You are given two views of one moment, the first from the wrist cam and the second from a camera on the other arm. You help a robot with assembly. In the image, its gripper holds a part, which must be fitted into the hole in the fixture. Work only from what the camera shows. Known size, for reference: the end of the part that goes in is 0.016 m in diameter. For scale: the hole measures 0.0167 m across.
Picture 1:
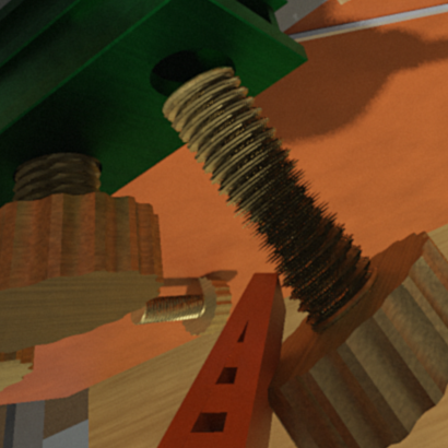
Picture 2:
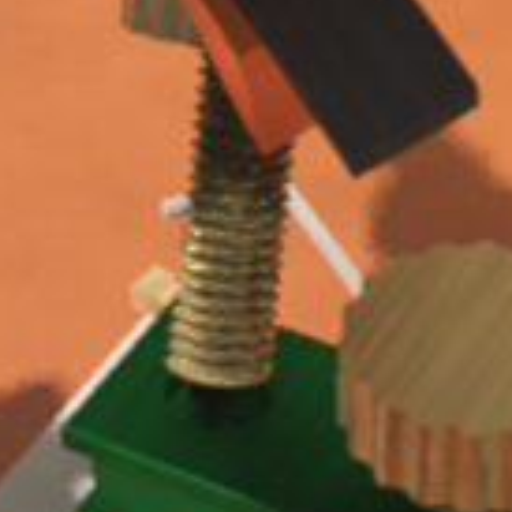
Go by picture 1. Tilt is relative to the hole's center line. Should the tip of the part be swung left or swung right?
It should be swung right.
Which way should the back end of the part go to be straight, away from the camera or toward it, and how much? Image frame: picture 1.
Toward the camera, 17 degrees.
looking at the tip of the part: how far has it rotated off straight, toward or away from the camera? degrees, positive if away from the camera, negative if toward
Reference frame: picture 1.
-17°
